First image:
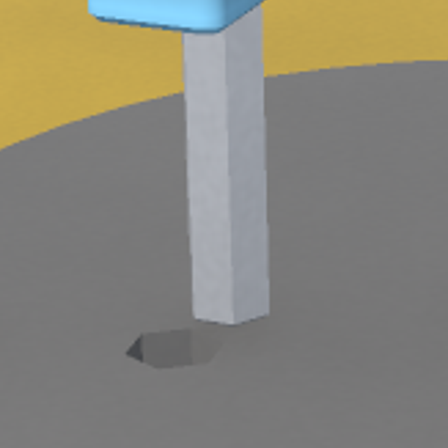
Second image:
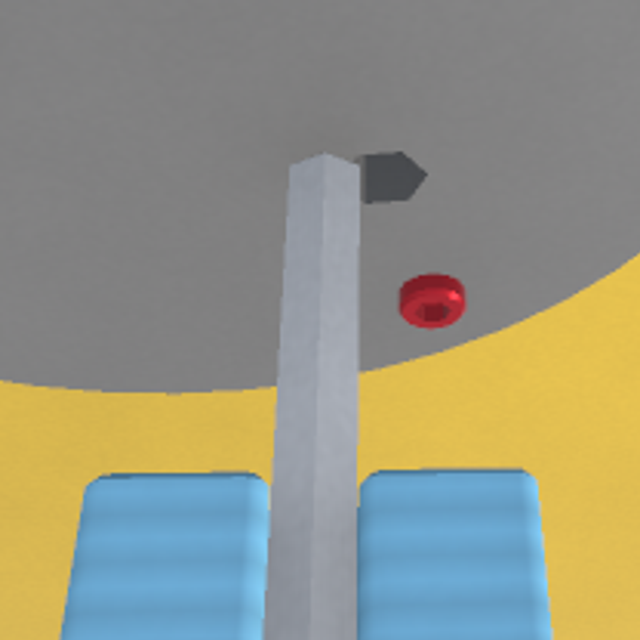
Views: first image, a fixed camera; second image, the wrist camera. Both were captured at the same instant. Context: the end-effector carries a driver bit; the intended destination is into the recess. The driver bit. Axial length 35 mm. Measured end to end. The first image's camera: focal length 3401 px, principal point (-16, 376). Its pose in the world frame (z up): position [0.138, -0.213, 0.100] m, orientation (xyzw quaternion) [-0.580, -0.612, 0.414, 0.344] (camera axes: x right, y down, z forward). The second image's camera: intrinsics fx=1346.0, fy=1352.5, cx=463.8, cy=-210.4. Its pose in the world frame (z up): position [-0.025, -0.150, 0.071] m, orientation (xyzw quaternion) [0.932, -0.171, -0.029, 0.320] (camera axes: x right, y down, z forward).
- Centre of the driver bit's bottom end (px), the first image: (230, 311)
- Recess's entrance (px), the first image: (174, 348)
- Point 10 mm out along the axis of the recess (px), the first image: (168, 198)
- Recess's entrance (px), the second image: (383, 178)
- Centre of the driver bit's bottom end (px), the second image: (324, 174)
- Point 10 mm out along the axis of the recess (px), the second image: (384, 308)
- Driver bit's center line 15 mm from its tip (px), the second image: (317, 385)
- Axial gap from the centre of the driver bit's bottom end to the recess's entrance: 1.1 mm
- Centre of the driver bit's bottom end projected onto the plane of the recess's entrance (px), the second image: (325, 160)
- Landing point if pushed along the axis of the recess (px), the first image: (230, 327)
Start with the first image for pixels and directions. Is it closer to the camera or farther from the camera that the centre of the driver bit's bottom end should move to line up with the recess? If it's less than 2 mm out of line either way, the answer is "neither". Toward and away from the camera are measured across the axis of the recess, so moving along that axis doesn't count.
Closer
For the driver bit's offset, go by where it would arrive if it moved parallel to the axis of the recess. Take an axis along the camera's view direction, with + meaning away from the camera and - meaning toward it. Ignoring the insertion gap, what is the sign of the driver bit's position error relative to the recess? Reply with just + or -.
+
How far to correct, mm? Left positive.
3.5 mm
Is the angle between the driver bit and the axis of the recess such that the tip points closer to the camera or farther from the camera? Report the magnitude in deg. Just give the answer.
0.0°
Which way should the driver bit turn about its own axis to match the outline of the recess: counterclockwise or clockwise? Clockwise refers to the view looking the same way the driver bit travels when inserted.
Clockwise
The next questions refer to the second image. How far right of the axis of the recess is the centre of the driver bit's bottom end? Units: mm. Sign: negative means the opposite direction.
-4.1
